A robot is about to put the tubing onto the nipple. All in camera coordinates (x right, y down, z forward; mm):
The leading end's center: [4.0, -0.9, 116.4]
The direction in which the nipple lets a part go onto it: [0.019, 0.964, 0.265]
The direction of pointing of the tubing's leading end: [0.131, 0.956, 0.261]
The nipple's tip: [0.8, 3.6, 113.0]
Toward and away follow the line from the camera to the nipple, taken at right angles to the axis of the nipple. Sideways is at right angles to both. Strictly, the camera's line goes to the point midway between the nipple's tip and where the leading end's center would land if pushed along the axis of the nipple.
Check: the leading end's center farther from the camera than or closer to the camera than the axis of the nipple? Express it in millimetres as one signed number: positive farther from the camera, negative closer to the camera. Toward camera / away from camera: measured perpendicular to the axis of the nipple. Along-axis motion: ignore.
4.5
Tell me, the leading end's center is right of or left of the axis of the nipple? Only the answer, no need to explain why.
right
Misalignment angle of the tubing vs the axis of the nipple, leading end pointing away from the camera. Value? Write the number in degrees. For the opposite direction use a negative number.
0
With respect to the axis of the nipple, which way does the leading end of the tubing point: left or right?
right
